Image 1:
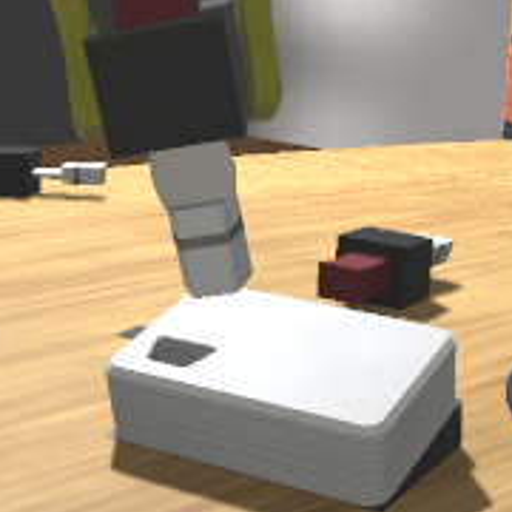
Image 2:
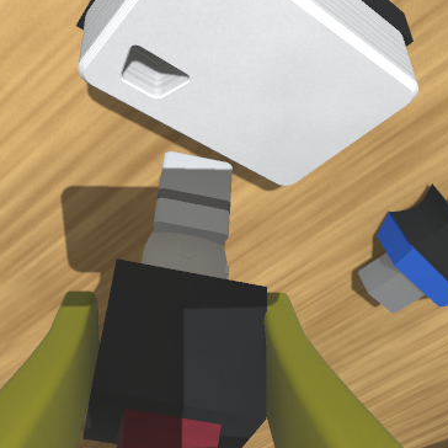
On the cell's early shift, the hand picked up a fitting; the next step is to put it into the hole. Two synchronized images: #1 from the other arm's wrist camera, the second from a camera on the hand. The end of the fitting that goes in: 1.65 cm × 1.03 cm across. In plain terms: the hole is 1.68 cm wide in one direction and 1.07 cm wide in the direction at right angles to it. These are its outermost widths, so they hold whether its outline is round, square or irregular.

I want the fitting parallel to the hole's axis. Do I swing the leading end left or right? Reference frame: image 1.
left
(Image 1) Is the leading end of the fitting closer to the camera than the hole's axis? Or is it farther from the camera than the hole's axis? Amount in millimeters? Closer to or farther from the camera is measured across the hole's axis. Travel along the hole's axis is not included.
closer, 10.1 mm
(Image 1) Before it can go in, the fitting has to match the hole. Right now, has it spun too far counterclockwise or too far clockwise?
counterclockwise
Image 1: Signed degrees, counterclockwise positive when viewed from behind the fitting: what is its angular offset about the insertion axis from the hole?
+26
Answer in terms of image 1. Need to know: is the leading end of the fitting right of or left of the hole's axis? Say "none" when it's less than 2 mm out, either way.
right
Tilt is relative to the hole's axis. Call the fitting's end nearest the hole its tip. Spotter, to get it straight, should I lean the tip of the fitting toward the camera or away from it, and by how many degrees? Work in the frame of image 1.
Away from the camera, 4°
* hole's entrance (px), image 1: (177, 352)
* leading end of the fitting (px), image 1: (217, 287)
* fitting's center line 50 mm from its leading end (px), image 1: (172, 79)
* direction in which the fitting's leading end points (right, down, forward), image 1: [0.19, 0.81, 0.55]
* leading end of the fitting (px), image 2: (195, 171)
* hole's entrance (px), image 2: (151, 75)
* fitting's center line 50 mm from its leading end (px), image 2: (174, 358)
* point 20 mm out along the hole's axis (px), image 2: (148, 134)
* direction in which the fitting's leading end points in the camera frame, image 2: [0.11, -0.79, 0.60]
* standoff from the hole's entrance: 21.8 mm
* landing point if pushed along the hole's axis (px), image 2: (194, 107)
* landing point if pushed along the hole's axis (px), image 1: (225, 367)
